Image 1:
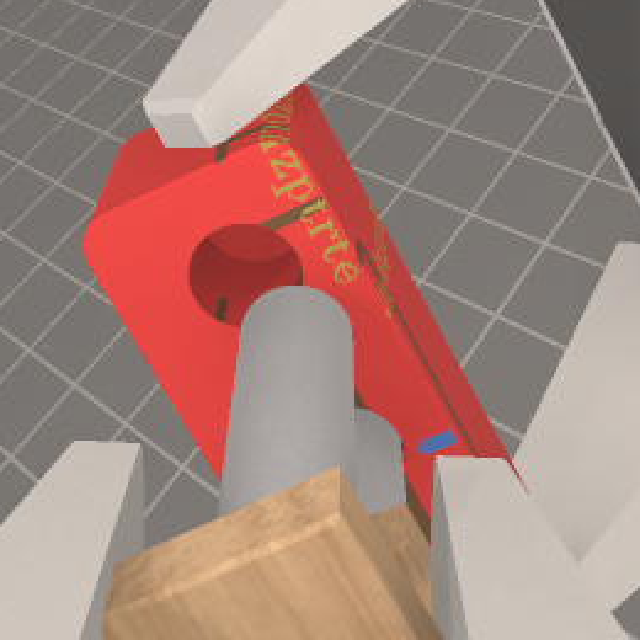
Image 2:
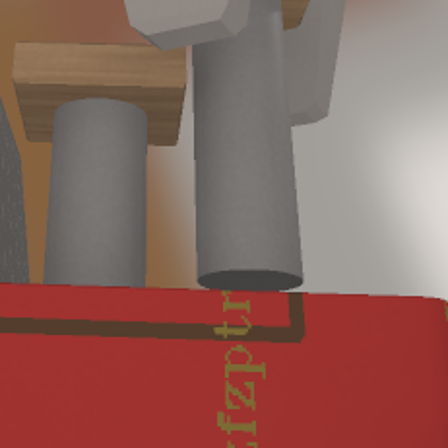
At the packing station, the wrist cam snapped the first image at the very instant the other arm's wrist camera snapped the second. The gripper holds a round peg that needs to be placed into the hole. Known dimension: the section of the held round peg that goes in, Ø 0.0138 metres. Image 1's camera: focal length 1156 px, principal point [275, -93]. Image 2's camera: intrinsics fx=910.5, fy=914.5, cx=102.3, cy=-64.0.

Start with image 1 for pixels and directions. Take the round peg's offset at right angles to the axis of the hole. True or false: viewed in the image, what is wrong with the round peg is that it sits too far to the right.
True
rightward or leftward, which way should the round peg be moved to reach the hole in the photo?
leftward
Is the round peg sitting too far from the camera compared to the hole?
Yes
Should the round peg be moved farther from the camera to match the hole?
No
